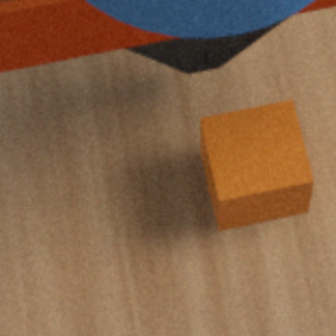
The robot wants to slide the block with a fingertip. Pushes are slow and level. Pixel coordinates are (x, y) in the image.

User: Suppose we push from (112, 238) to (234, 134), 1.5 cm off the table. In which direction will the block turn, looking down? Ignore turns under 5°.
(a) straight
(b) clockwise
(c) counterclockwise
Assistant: b
